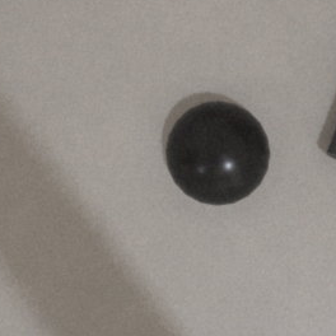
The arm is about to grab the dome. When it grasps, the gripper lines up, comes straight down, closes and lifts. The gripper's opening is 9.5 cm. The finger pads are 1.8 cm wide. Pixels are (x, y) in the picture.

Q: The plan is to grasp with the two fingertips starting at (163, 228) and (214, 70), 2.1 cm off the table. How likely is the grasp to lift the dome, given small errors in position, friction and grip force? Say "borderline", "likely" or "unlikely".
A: unlikely
